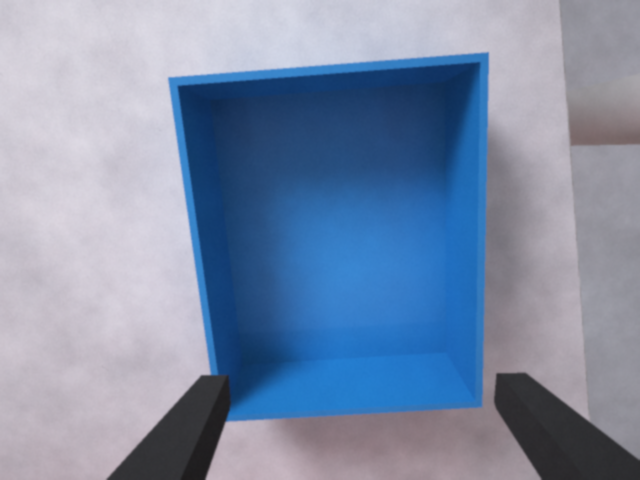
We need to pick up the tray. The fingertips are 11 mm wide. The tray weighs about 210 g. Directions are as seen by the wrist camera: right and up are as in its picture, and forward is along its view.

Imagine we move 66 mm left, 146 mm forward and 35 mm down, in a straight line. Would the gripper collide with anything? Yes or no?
No

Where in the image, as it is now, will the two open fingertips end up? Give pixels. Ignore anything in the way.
(178, 358) and (295, 357)

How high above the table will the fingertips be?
23 mm

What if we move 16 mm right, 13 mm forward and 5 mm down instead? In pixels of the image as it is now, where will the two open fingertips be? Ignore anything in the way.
(288, 389) and (526, 387)

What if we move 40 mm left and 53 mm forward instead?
(162, 342) and (343, 340)

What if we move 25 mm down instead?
(229, 477) and (495, 476)

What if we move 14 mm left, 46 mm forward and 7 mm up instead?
(219, 330) and (408, 328)
